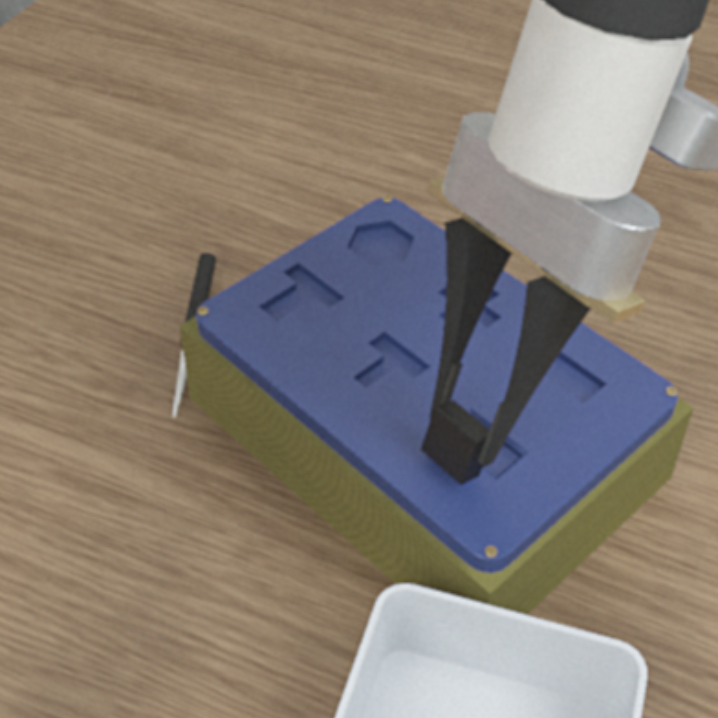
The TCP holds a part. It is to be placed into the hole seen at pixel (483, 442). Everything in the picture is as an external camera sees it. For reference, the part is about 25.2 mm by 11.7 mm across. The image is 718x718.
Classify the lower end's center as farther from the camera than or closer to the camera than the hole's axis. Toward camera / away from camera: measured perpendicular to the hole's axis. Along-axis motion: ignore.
closer
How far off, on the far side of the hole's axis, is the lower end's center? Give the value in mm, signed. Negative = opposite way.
-16
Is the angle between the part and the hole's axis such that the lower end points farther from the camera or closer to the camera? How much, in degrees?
closer, 14 deg
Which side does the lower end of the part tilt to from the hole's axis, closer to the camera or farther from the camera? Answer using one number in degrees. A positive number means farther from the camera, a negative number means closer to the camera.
-14
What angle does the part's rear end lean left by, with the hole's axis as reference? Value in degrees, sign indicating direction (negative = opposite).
-11
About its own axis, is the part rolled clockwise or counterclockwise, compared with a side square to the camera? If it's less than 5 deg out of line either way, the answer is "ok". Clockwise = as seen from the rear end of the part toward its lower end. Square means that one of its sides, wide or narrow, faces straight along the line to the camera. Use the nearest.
clockwise
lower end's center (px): (449, 464)
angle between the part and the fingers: 0 deg
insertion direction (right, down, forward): [-0.04, 0.71, 0.70]
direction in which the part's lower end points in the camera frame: [-0.25, 0.82, 0.51]
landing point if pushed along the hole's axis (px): (448, 468)
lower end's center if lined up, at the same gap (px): (483, 438)
